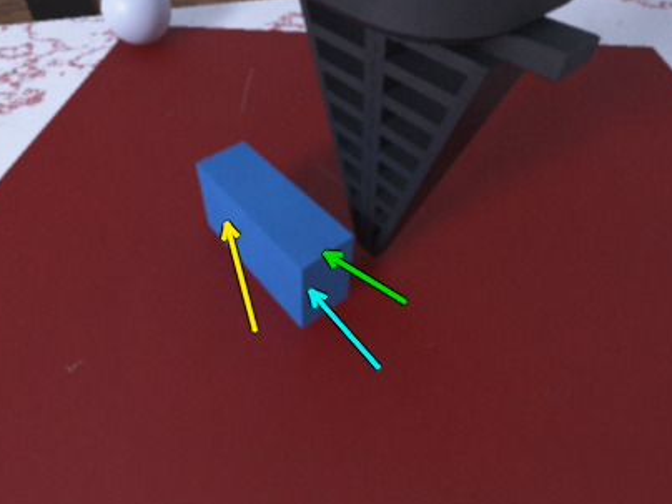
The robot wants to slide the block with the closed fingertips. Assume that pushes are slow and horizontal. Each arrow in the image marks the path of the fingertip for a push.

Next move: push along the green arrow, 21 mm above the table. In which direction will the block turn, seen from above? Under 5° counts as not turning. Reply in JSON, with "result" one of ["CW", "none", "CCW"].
{"result": "none"}
